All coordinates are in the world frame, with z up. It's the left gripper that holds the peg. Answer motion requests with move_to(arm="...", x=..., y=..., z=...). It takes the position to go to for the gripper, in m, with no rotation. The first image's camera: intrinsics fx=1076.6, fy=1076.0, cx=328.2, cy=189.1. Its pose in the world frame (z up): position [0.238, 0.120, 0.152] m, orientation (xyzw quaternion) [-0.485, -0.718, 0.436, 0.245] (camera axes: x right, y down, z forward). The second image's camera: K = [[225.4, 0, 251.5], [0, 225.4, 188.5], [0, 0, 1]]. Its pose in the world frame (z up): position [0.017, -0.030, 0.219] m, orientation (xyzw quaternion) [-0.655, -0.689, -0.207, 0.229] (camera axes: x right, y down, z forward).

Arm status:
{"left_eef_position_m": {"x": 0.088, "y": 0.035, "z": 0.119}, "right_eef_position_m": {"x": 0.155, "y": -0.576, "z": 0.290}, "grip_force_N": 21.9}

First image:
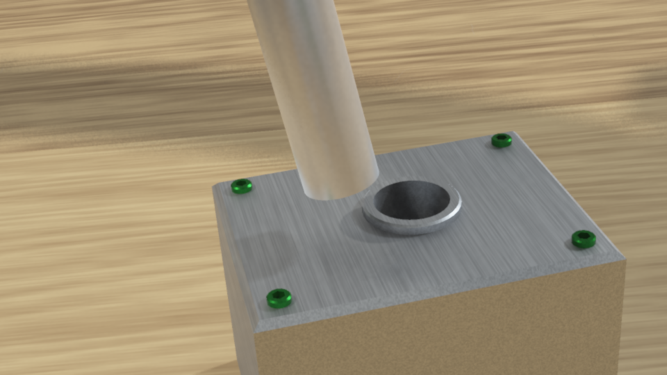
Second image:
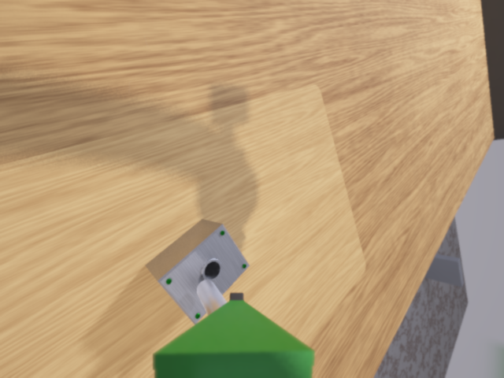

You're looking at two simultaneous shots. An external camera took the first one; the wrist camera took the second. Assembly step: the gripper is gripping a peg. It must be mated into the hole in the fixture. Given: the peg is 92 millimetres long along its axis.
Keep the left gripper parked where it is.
move_to(arm="left", x=0.088, y=0.035, z=0.119)
